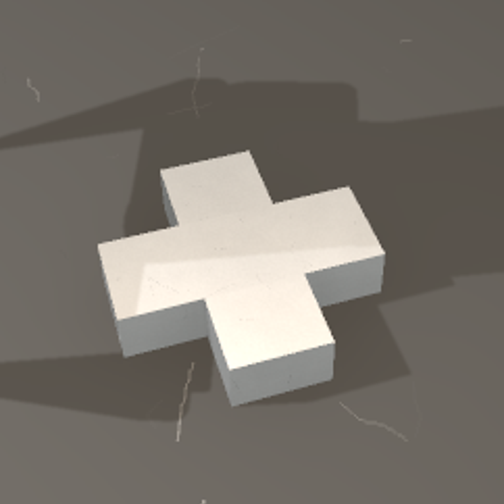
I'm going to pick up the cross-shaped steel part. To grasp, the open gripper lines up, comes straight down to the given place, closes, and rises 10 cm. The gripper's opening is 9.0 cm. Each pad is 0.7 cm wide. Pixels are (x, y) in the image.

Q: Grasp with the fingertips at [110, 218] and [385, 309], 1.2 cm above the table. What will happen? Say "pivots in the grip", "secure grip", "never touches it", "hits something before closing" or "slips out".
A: secure grip
